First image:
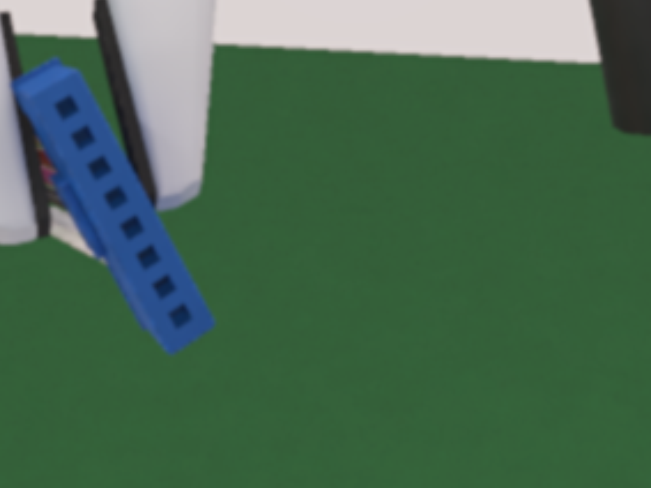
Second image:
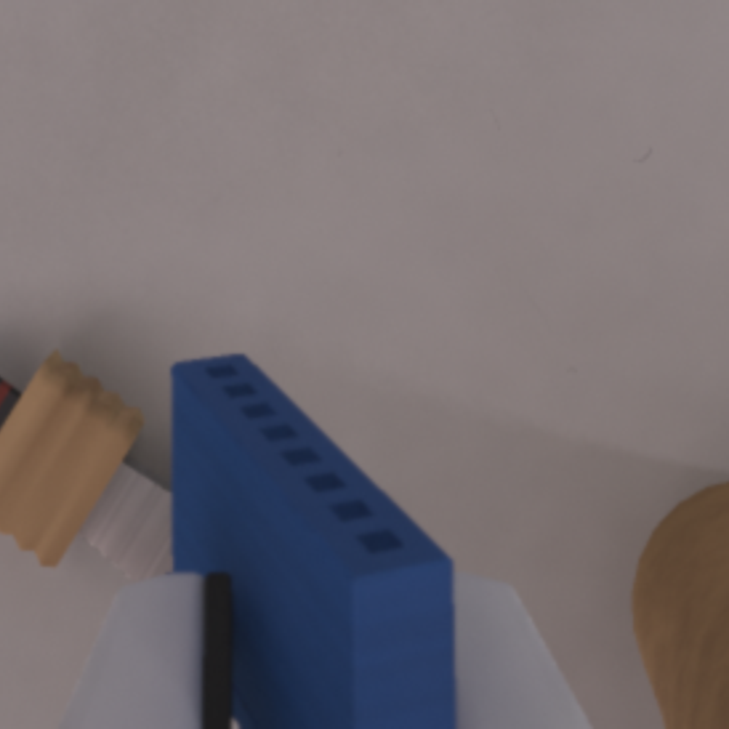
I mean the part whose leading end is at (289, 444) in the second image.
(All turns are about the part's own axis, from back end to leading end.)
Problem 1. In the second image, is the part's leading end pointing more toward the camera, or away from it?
toward

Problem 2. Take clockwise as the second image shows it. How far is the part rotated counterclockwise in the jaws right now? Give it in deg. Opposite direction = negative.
20
